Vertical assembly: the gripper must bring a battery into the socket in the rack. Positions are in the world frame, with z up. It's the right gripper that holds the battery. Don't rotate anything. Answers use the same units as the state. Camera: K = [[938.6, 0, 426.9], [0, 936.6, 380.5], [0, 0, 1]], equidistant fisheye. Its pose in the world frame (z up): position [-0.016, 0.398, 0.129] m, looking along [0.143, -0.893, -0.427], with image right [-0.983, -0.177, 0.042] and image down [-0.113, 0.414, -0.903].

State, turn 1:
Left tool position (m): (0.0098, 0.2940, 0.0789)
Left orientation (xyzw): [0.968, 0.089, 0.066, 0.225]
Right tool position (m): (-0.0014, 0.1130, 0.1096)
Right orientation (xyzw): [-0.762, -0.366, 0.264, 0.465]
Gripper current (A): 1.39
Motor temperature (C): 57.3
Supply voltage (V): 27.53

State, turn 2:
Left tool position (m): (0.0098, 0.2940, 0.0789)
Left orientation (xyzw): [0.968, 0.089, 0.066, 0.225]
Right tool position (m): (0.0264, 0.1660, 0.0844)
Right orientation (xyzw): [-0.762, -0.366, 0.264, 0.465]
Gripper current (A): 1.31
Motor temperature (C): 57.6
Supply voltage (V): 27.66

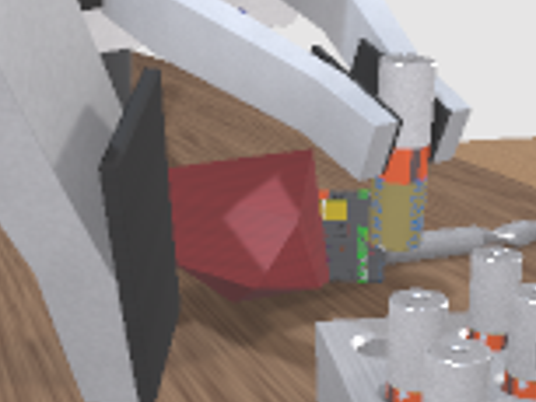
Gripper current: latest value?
1.31 A
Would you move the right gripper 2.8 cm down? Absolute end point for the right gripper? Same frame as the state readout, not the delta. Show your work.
Now at (0.0264, 0.1660, 0.0844)
Move by (0.0000, 0.0000, -0.0280)
x: 0.0264 + 0.0000 = 0.0264
y: 0.1660 + 0.0000 = 0.1660
z: 0.0844 - 0.0280 = 0.0564
Answer: (0.0264, 0.1660, 0.0564)
